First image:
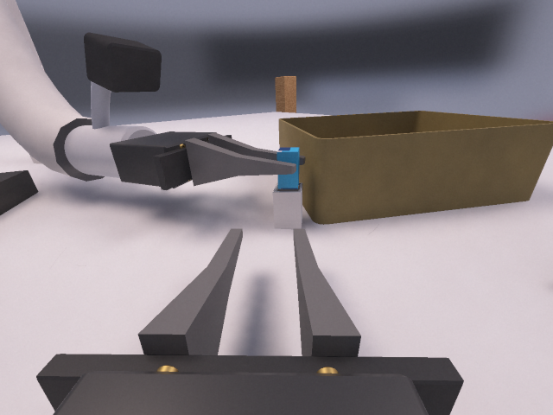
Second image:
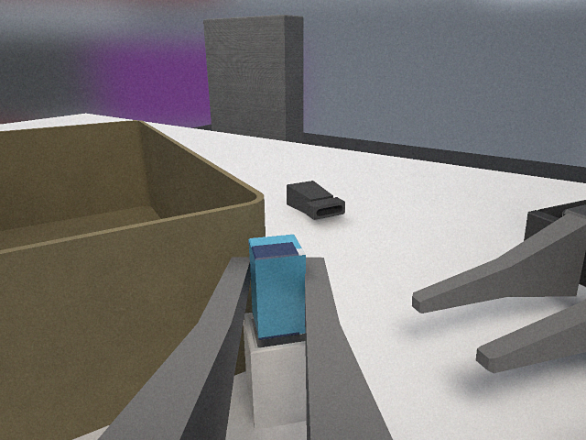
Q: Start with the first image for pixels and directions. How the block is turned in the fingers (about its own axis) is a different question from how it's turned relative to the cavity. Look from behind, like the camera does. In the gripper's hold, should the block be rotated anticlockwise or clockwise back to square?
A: It should be rotated clockwise by 13.6 degrees.
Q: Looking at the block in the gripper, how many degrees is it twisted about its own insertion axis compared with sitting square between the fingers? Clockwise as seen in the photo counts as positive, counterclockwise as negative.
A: -13.6°
